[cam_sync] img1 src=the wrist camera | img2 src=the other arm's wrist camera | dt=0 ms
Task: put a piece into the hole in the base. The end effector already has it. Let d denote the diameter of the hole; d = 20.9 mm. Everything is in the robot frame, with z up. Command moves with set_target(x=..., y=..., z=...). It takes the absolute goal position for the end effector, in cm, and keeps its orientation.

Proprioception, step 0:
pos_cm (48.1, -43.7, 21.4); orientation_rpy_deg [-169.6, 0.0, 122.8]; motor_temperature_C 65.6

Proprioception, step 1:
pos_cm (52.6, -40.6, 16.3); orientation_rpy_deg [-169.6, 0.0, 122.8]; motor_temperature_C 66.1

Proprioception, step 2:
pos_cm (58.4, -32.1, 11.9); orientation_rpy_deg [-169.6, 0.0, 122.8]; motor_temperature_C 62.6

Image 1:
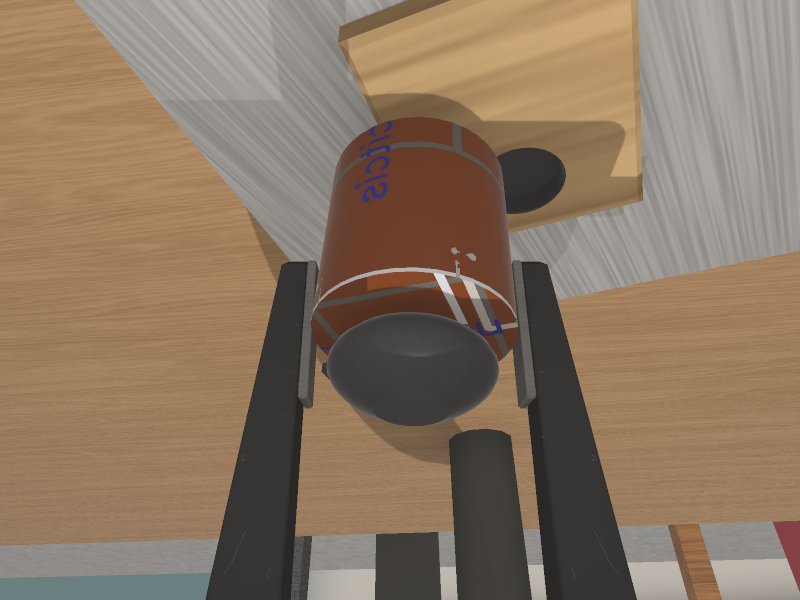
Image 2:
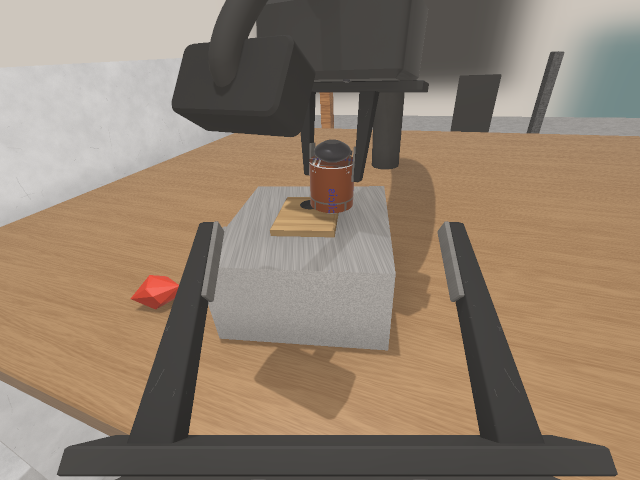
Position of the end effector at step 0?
(48.1, -43.7, 21.4)
